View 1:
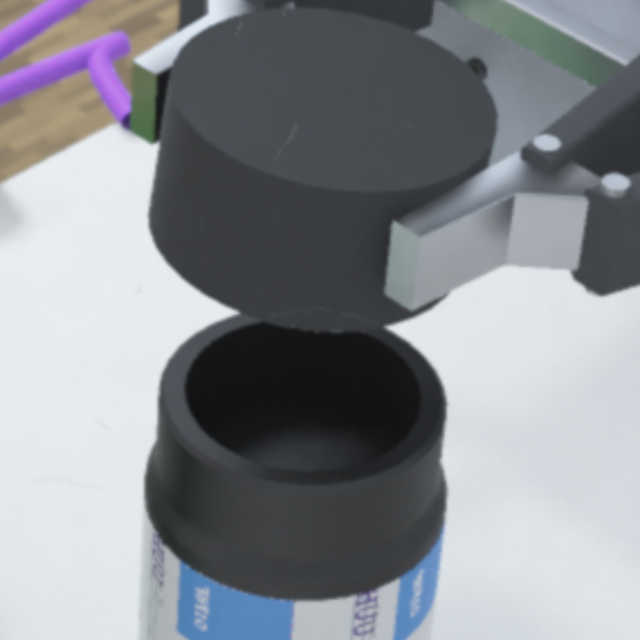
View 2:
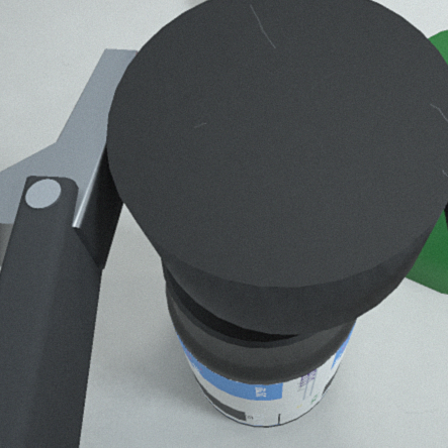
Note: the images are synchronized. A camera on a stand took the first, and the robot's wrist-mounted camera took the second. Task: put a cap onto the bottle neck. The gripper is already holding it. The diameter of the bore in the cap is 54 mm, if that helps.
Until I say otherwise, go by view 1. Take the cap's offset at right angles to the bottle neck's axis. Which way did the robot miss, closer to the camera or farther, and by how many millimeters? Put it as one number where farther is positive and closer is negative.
+6.6 mm
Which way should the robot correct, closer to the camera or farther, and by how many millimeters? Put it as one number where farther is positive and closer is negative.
-6.6 mm
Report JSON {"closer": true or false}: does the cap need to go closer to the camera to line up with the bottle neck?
{"closer": true}
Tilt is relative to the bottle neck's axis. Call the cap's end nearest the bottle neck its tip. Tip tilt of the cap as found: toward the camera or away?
As found, the tip is tilted 2.3° toward the camera.
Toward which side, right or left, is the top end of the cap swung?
right
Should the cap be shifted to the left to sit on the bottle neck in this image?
No
